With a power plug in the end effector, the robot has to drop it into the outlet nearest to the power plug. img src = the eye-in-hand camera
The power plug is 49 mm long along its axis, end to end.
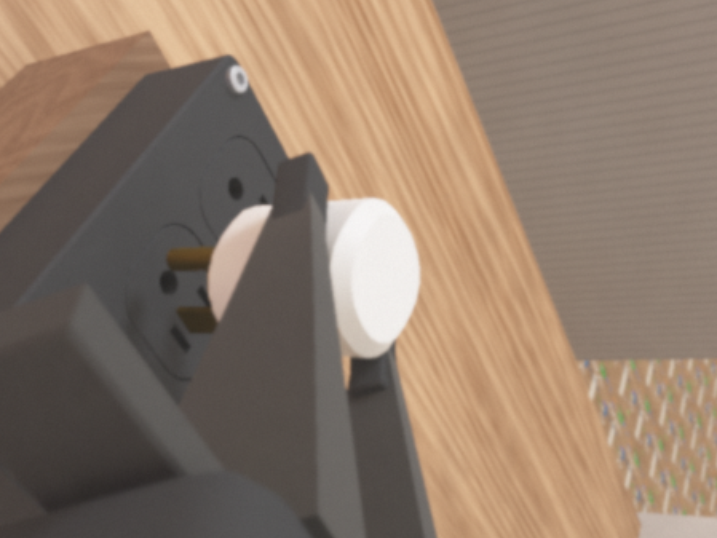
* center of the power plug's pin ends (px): (186, 281)
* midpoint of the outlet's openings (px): (182, 302)
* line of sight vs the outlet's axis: 48°
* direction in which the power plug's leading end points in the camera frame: [-0.84, -0.02, 0.54]
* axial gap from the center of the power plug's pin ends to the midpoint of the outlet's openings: 8.7 mm
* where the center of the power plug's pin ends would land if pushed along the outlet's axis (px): (156, 283)
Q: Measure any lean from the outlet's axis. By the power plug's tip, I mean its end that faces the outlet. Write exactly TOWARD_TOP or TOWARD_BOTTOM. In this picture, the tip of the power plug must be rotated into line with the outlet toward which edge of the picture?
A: TOWARD_BOTTOM
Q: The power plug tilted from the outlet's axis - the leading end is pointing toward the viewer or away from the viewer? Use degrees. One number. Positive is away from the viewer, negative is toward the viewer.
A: 1
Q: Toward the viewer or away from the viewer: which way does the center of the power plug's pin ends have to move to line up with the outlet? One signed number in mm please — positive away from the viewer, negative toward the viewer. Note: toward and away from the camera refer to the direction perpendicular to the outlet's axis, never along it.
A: 7.7
